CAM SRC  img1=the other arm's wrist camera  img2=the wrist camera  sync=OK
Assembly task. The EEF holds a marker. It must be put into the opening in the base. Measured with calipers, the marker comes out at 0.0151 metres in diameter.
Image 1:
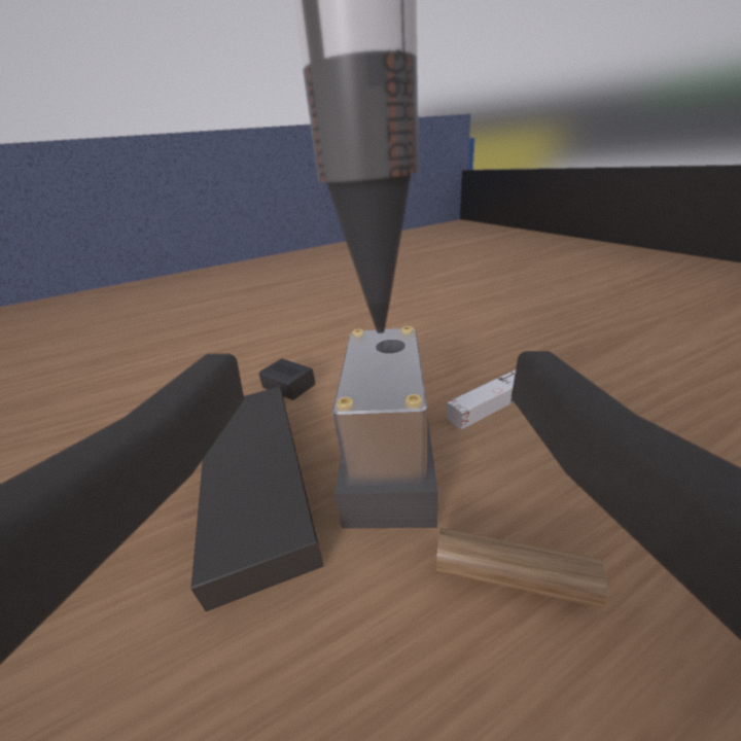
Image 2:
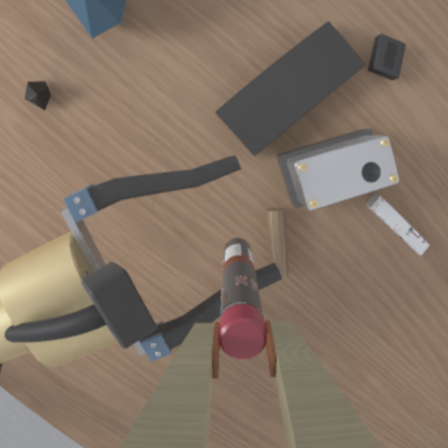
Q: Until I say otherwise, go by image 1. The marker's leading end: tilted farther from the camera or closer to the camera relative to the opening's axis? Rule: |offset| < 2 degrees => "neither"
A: neither

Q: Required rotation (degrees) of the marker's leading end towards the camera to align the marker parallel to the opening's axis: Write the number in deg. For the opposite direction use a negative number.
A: 0.0

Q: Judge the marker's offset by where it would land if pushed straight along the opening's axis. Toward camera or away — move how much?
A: 114.7 mm away from the camera.

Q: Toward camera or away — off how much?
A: 114.7 mm toward the camera.
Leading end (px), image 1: [380, 331]
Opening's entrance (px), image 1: [390, 346]
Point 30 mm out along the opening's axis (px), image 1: [387, 294]
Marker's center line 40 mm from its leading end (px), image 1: [358, 53]
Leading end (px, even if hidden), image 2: [236, 239]
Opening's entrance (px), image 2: [371, 172]
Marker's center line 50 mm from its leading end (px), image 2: [238, 265]
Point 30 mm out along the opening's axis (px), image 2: [385, 176]
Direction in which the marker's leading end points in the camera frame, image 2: [0.04, -0.32, 0.95]
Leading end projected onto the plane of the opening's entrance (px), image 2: [235, 218]
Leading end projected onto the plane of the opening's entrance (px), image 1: [396, 535]

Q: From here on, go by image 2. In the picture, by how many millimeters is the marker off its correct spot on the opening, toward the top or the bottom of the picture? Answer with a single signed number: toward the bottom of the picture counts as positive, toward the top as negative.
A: +40.2 mm

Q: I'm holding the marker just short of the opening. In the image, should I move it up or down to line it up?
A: up
